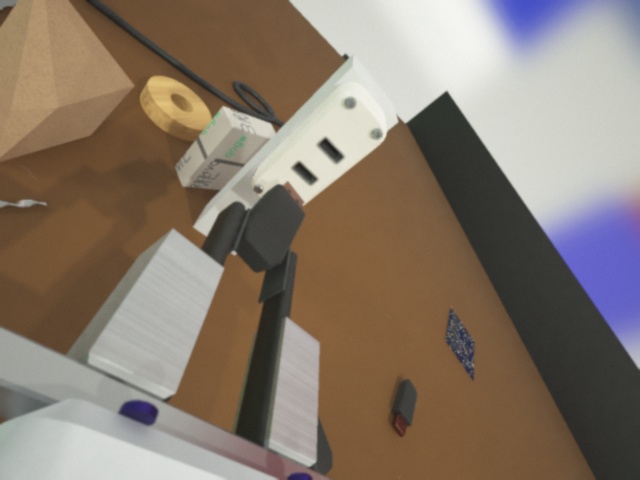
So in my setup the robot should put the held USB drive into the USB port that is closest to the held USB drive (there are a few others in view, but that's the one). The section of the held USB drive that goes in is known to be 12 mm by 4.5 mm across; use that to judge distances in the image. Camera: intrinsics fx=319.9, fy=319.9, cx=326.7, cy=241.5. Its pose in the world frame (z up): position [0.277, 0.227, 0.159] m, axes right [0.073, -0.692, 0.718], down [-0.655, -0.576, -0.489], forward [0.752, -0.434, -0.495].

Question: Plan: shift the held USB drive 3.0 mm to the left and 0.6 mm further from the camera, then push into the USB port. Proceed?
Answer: No. That move goes the wrong way. Swing the held USB drive's rear end 8° to the right and 9° further from the camera, pivoting on its tip. Turn it 6° anticlockwise, as seen from its rear end. Move the held USB drive 3.0 mm to the right and 0.6 mm further from the camera. Then guide it straight in.
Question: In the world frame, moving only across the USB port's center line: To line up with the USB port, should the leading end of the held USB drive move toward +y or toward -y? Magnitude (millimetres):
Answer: 2.9 mm -y
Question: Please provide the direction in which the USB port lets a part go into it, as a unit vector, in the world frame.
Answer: [1.00, 0.00, 0.00]
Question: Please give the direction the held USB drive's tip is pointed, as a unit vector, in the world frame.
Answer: [0.98, -0.19, -0.07]
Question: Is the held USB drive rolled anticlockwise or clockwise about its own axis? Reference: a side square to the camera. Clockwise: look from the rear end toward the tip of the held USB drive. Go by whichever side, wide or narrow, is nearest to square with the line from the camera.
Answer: Clockwise
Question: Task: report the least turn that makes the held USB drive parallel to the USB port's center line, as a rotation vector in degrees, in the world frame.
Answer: [0, -4, 11]
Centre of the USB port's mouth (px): (304, 173)
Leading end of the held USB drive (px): (292, 193)
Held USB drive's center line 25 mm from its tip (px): (276, 218)
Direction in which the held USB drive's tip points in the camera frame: [0.16, -0.49, 0.86]
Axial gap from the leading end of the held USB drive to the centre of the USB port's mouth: 21.0 mm
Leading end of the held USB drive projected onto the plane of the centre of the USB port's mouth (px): (299, 170)
